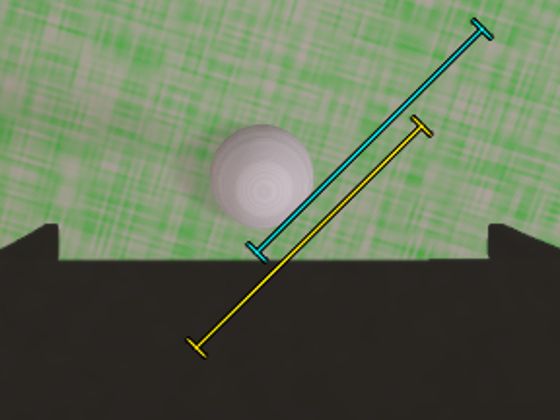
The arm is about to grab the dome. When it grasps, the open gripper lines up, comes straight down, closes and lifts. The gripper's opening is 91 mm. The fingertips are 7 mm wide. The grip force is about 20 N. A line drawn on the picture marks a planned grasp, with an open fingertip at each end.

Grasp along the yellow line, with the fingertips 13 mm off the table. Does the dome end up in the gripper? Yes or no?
No
